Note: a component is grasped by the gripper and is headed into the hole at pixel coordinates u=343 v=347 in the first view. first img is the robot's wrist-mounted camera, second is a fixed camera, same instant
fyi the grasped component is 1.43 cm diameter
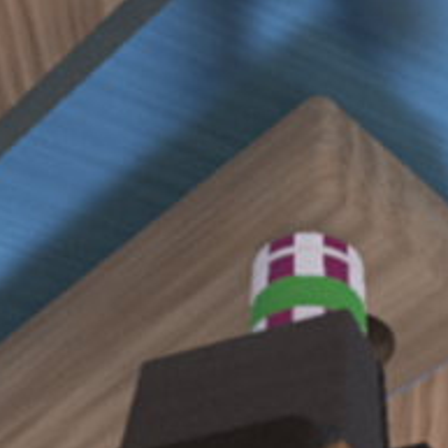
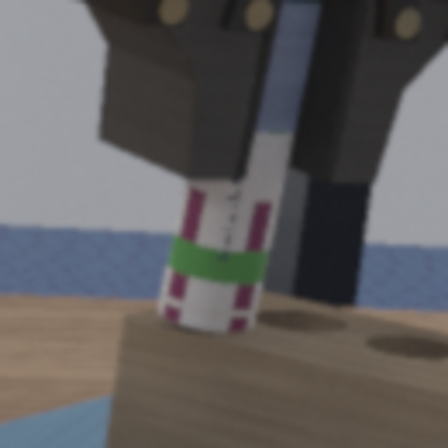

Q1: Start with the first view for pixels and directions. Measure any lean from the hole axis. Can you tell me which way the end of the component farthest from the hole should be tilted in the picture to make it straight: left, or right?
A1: Right
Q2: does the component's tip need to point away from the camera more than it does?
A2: yes
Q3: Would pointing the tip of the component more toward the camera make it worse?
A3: Yes
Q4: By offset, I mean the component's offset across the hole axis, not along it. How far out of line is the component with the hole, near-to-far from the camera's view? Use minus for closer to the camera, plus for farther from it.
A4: -16 mm
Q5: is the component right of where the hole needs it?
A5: no
